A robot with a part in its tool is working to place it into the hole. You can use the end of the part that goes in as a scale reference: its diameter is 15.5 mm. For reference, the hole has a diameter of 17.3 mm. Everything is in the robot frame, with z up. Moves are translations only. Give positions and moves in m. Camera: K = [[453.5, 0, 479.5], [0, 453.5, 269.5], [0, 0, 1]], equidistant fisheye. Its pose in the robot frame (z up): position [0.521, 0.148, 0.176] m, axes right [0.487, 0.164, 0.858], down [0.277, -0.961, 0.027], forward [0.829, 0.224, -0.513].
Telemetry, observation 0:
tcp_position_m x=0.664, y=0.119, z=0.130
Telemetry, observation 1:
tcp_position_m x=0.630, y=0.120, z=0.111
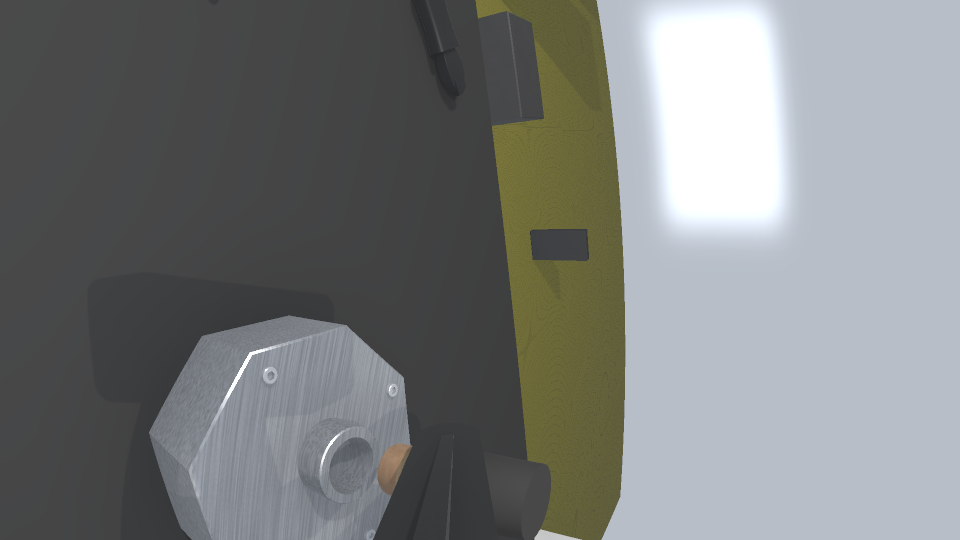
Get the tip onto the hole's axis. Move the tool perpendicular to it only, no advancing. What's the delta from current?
x=-0.008, y=-0.001, z=0.000
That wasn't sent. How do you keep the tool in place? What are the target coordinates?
x=0.630, y=0.120, z=0.111
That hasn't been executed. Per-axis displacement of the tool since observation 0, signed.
x=-0.034, y=0.001, z=-0.019
